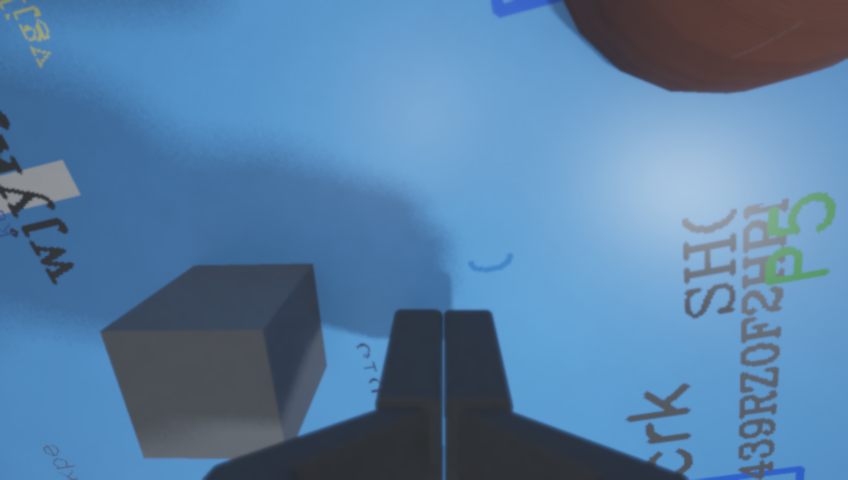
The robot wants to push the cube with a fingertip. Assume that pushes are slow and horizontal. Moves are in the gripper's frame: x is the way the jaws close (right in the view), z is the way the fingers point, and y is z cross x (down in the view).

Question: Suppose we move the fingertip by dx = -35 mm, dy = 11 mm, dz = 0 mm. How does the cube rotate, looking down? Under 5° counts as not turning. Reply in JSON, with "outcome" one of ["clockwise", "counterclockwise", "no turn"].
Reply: {"outcome": "clockwise"}

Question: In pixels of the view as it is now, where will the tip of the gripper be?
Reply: [288, 384]

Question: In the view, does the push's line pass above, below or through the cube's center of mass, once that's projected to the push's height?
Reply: Below it
